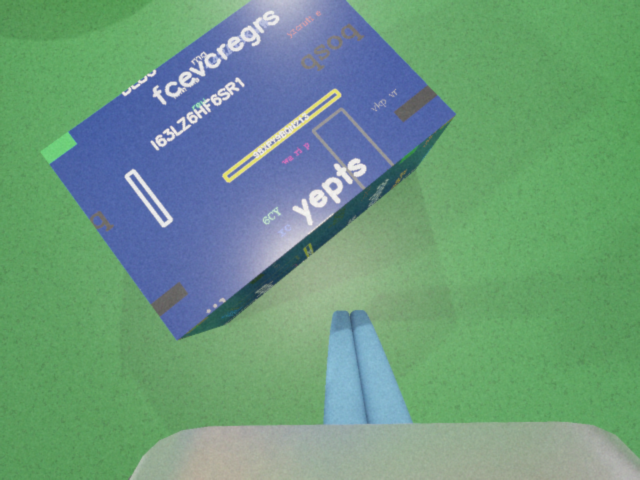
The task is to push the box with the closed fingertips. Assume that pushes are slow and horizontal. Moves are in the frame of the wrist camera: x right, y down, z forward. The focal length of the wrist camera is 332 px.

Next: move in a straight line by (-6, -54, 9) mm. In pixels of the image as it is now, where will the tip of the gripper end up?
(333, 195)

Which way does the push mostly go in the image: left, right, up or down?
up

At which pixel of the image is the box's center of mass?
(262, 162)

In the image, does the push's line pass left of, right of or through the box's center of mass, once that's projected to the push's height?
Right of it

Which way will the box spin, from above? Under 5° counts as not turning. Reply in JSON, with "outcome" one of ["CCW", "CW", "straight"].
{"outcome": "CCW"}

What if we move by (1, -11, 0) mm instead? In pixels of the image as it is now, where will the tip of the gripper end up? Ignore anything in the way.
(352, 295)
